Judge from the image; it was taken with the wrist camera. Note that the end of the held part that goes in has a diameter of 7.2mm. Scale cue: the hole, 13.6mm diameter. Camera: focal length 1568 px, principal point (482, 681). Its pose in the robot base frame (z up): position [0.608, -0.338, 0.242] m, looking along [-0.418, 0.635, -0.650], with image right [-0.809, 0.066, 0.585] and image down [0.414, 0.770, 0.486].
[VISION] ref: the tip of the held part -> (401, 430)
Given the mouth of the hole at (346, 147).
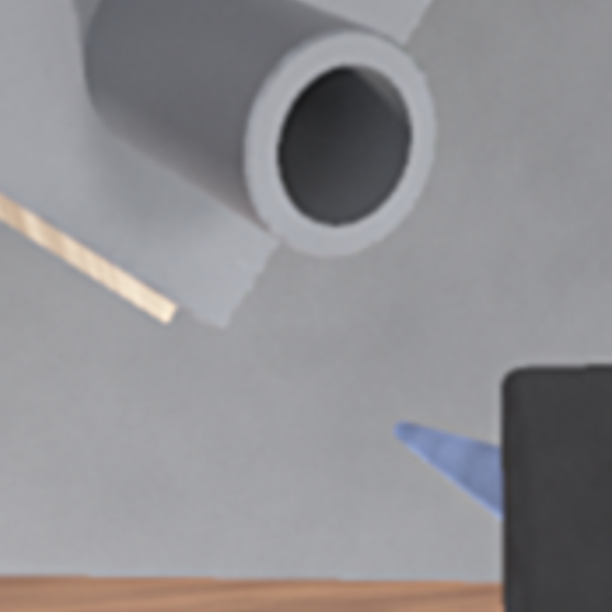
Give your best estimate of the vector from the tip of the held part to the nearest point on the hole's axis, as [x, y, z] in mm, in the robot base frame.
[-12.3, -11.8, 0.0]
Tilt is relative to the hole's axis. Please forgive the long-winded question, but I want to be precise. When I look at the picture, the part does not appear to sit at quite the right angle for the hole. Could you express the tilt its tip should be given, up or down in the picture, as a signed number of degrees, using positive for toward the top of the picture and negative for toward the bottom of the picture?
+5°
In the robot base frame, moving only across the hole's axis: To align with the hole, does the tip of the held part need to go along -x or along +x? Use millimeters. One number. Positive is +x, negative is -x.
-12
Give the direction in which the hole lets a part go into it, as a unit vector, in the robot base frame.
[0.00, 0.00, -1.00]
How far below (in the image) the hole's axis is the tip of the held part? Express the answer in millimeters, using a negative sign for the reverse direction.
17
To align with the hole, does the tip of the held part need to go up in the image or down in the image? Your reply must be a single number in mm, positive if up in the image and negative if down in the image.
17
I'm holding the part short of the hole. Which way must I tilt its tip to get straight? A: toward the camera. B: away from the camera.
A
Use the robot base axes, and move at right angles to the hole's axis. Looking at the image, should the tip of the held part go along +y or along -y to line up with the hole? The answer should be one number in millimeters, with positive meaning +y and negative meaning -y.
-12
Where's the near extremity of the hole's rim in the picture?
(288, 108)
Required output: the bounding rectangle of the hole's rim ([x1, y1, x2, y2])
[276, 64, 412, 226]
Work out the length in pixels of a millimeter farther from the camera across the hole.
9.9
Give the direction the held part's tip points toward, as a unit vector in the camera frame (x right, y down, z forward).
[-0.58, -0.39, 0.72]
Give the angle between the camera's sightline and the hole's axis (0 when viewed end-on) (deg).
35°
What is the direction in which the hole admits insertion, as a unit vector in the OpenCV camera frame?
[-0.58, -0.49, 0.65]
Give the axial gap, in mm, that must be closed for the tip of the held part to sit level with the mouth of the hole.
25 mm
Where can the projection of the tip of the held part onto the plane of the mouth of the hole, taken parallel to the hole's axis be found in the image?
(242, 320)
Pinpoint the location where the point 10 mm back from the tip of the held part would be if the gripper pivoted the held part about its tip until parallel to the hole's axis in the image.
(477, 482)
